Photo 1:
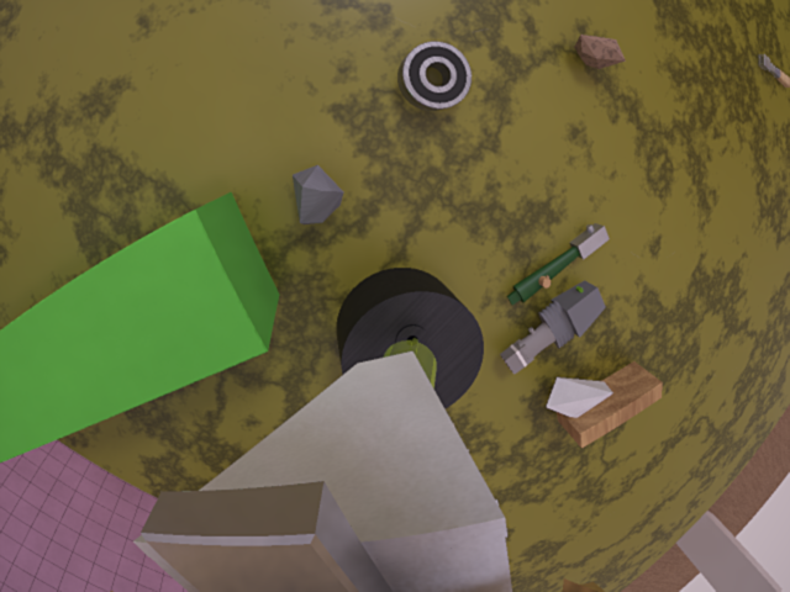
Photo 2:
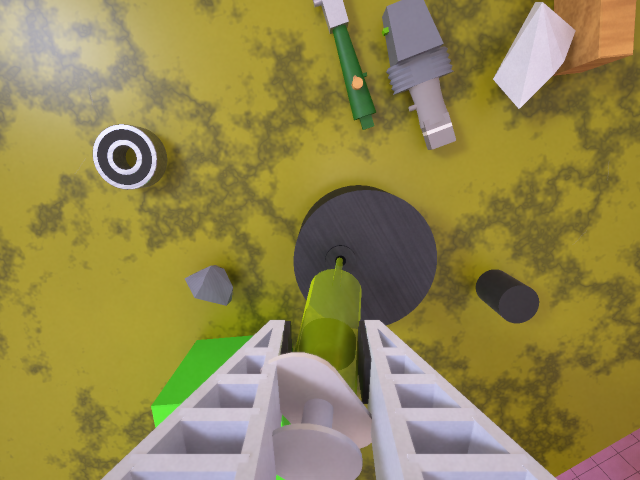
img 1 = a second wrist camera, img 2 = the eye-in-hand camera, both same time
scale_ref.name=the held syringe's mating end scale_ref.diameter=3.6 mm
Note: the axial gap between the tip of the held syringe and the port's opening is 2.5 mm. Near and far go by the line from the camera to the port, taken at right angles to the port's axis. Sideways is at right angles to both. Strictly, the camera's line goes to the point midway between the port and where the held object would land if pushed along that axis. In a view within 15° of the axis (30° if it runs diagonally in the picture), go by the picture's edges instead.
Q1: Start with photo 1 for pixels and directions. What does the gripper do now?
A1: Swing the held syringe's tail end 16.6 deg to the right and 10.8 deg further from the camera, pivoting on its tip. Move the held syringe 1.1 mm to the left. Then push it straight in.
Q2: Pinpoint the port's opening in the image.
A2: [412, 340]
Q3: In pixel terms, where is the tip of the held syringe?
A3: [415, 341]
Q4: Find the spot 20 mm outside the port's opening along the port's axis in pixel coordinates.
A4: [423, 362]
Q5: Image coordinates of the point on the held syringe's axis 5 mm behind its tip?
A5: [414, 346]
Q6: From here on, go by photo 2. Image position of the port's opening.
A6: [340, 260]
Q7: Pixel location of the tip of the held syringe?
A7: [339, 260]
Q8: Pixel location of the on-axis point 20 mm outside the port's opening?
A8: [343, 273]
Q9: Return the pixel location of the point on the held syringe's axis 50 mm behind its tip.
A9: [328, 337]
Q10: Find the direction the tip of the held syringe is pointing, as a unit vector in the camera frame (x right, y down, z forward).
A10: [0.12, -0.50, 0.86]
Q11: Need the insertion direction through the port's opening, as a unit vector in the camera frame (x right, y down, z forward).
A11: [0.00, -0.20, 0.98]
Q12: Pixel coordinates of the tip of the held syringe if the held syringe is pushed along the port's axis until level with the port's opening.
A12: [339, 258]
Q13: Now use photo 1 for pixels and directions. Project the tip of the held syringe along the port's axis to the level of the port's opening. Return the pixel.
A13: [414, 339]
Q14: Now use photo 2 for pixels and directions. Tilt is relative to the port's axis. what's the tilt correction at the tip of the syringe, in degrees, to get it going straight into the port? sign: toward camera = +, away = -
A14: -16.7°
